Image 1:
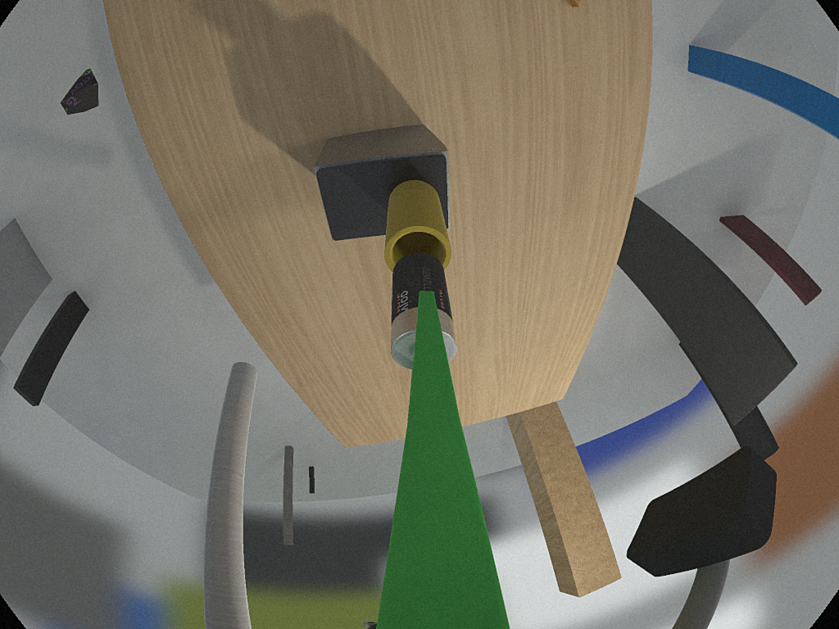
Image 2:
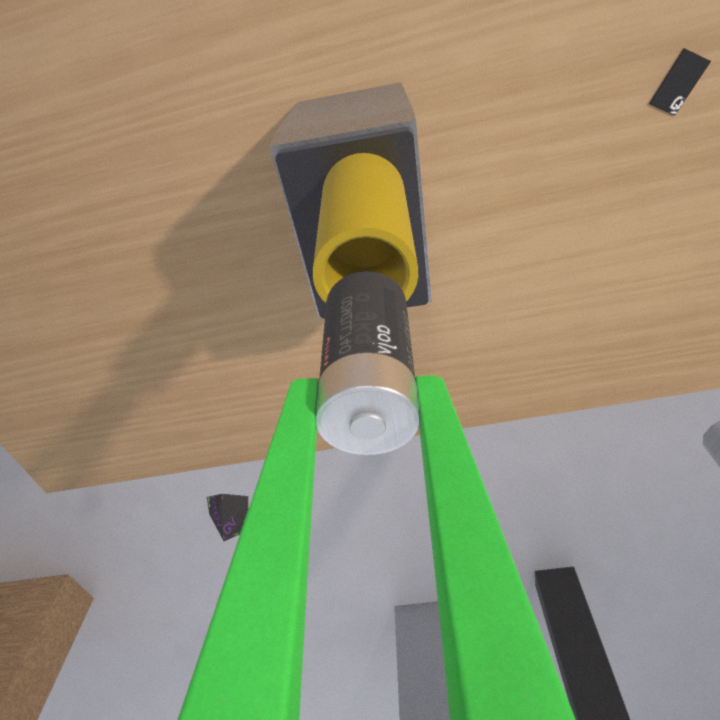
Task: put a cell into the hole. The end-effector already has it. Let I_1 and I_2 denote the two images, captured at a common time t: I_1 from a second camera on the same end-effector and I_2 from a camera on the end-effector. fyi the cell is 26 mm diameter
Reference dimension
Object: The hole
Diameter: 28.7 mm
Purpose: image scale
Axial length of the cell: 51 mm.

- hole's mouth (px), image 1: (418, 255)
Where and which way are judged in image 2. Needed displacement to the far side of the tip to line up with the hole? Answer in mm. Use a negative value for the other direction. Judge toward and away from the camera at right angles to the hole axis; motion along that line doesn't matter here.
0
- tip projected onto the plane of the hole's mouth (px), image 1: (417, 255)
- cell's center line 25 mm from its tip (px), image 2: (366, 356)
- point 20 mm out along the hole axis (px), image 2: (366, 310)
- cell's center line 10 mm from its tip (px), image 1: (419, 286)
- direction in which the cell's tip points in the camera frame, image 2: [0.00, -0.67, 0.74]
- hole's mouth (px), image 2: (365, 276)
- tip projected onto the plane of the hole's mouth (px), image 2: (365, 277)
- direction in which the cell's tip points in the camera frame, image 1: [-0.04, -0.69, 0.72]
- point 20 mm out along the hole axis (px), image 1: (419, 277)
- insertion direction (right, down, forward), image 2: [-0.01, -0.67, 0.74]
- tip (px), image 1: (418, 273)
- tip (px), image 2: (366, 305)
